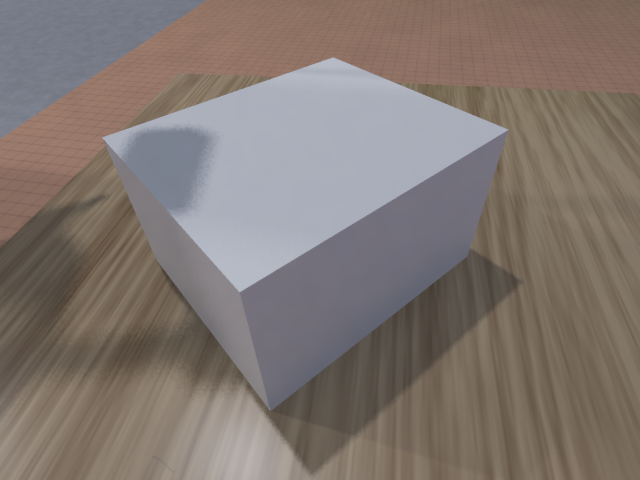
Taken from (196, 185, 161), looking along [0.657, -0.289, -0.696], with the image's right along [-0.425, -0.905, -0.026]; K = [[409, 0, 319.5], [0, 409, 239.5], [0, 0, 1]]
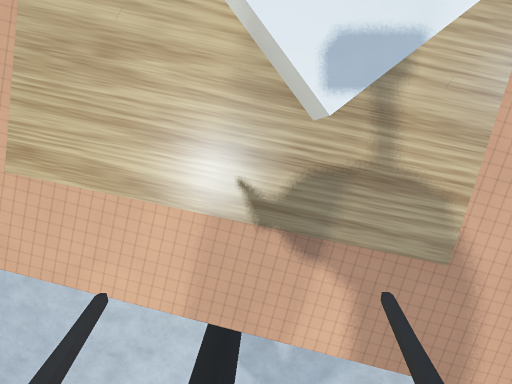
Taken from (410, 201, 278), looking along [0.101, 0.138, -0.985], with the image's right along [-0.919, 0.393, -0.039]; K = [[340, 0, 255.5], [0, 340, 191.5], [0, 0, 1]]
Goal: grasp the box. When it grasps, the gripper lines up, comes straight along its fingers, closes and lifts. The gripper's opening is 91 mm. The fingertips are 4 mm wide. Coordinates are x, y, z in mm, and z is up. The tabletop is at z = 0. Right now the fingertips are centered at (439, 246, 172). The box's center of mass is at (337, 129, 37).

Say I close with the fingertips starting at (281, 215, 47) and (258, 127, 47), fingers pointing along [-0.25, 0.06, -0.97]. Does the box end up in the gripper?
No.
